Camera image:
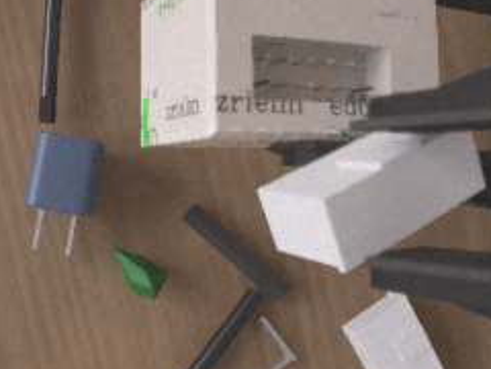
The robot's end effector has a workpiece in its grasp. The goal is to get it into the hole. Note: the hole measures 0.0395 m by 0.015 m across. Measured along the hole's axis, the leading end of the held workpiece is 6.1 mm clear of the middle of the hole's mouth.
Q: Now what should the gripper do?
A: Swing the workpiece's rear end 3° toward the top of the picture, pivoting on its leading end. Roll it 22° clockwise, as seen from its rear end. Shift the workpiece 26.6 mm toward the top of the picture and 5.0 mm away from the viewer. Then slide it straight in.
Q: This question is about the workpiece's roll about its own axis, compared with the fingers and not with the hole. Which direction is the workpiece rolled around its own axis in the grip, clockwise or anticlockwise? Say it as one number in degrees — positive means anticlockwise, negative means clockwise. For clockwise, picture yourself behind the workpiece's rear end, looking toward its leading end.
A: 22
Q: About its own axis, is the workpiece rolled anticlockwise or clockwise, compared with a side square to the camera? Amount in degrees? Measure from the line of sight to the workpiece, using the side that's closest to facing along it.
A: Anticlockwise, 28°
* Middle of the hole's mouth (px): [325, 71]
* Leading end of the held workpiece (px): [335, 184]
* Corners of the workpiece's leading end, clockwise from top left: [256, 189], [387, 124], [404, 180], [277, 249]
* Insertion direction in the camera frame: [-0.35, 0.00, 0.94]
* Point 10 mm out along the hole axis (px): [348, 65]
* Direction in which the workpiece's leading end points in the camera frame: [-0.38, -0.05, 0.92]
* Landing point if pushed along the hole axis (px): [321, 184]
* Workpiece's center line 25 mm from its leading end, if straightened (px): [402, 185]
